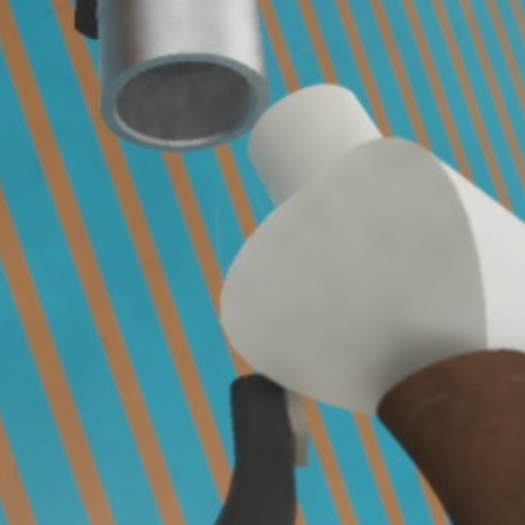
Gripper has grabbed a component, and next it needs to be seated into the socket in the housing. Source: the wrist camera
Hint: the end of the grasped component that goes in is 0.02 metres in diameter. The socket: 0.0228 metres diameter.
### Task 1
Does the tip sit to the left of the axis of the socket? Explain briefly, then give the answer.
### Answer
Tip at (300, 126), socket at (185, 106)
Gap along the axis ≈ 3.9 mm
Pushed straight in, it lands at (297, 107)
Its miss has a component of 111.6 px right
Scale that way ≈ 6.02 px/mm
Offset = 111.6 / 6.02 = 18.5 mm
Final answer: no

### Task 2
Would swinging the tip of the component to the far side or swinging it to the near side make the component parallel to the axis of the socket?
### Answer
near side

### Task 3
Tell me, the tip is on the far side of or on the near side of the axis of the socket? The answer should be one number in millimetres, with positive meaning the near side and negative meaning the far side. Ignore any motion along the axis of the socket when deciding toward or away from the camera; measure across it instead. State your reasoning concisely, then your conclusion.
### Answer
Tip at (300, 126), socket at (185, 106)
Gap along the axis ≈ 3.9 mm
Pushed straight in, it lands at (297, 107)
Its miss has a component of 15.3 px to the far side
Scale that way ≈ 3.42 px/mm
Offset = 15.3 / 3.42 = 4.5 mm
Final answer: -4.5
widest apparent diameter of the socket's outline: 138 px
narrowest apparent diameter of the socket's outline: 80 px
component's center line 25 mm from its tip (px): (372, 245)
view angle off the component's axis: 57°
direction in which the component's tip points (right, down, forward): [-0.36, -0.76, 0.54]
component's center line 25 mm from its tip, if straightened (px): (322, 263)
